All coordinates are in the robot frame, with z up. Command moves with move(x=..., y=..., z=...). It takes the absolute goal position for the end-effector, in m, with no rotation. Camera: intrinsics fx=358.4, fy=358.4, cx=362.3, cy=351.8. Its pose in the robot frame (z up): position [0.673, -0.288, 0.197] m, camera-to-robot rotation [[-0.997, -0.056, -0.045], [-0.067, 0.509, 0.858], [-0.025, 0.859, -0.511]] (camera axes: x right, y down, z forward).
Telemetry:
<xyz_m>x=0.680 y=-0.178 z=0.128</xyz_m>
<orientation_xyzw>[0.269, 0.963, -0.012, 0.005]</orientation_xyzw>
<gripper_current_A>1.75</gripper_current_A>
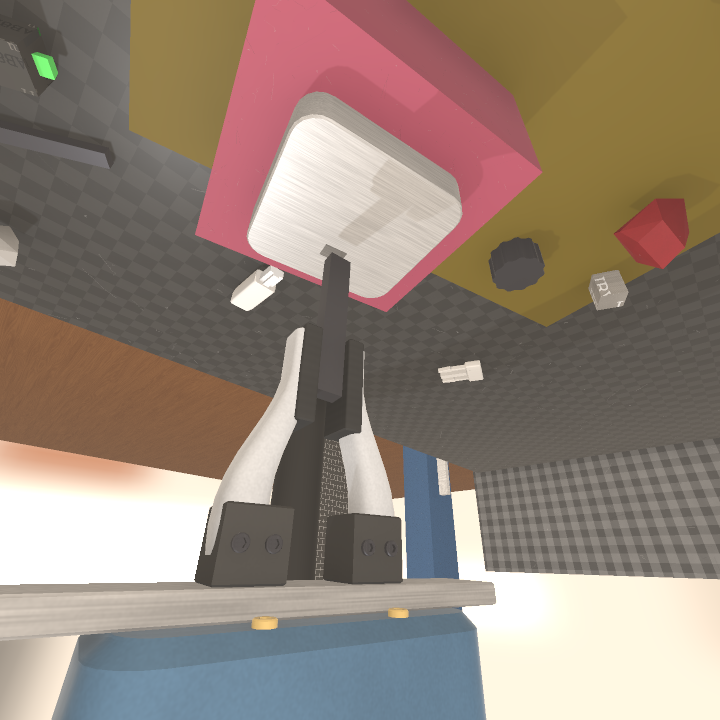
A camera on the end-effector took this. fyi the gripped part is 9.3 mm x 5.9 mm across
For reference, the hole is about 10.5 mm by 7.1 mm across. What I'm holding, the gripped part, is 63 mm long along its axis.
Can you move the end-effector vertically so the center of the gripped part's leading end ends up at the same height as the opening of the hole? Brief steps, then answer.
Now at x=0.680 y=-0.178 z=0.128
Move by x=0.000 y=0.000 z=-0.010
x: 0.680 + 0.000 = 0.680
y: -0.178 + 0.000 = -0.178
z: 0.128 - 0.010 = 0.118
Answer: move(x=0.680, y=-0.178, z=0.118)
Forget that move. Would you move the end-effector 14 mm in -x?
move(x=0.666, y=-0.178, z=0.128)
